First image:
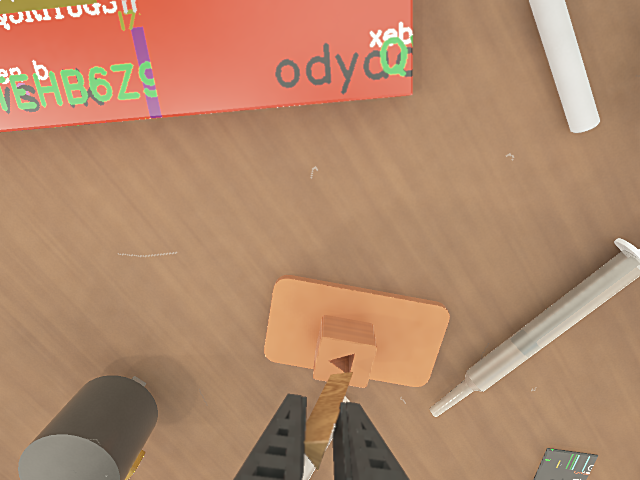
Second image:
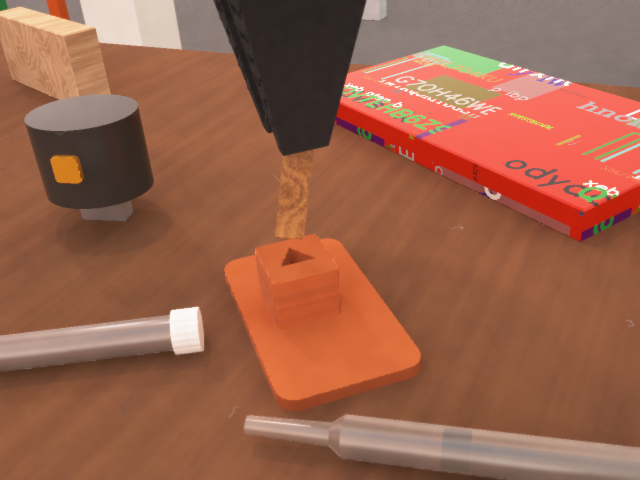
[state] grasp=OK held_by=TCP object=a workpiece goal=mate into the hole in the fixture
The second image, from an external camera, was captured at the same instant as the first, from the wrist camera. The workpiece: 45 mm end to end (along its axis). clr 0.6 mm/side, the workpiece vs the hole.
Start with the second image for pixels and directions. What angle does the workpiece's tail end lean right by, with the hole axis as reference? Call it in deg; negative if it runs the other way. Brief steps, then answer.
Tip at (287, 236)
20 mm back along its center line: (295, 165)
If it were straight, that would be at (280, 171)
The difference has a component of 15.4 px right
At about 3.74 px/mm, that's 15.4 / 3.74 = 4.1 mm
Its tail end leans asin(4.1 / 20) = 12° that way, so its tip points left
Final answer: +12
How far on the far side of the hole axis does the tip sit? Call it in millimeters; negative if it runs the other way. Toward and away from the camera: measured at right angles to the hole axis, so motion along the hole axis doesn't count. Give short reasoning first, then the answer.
The second image: tip at (287, 236), hole at (295, 256)
The first image: tip at (343, 379), hole at (344, 363)
Let g be the gap along the axis, d the offset away from the second image's camera, and s the offset to the right in the second image
s ≈ -1.5 mm
In the second image it looks 5.8 mm out along the axis: 0.85 g + 0.53 d = 5.8
In the first image it looks -0.5 mm across the axis (right is positive): -0.9 d + 0.44 s = -0.5
Solving: g = 6.9 mm, d = -0.2 mm
Final answer: -0.2
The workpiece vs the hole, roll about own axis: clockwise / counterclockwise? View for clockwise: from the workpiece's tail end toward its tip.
Clockwise
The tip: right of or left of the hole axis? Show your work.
Tip at (287, 236), hole at (295, 256)
Gap along the axis ≈ 6.9 mm
Pushed straight in, it lands at (290, 257)
Its miss has a component of 5.2 px left
Scale that way ≈ 3.54 px/mm
Offset = 5.2 / 3.54 = 1.5 mm
Final answer: Left
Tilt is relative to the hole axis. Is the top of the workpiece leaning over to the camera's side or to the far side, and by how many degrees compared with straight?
To the far side, 17 degrees.
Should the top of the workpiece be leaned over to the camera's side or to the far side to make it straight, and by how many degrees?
To the camera's side, 17 degrees.
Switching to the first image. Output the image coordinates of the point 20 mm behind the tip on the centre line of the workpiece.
(333, 404)
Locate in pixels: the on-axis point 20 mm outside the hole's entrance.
(345, 403)
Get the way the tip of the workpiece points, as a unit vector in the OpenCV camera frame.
[0.22, -0.02, 0.98]
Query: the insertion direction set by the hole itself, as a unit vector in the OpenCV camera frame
[0.04, -0.33, 0.94]
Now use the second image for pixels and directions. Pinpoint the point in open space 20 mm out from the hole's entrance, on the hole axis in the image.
(288, 194)
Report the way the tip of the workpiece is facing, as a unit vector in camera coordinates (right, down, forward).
[-0.11, 0.97, 0.23]
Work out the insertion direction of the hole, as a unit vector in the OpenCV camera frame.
[0.07, 0.86, 0.51]
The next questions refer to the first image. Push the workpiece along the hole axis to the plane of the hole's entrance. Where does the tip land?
(343, 366)
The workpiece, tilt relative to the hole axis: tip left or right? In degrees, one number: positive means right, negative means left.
+9
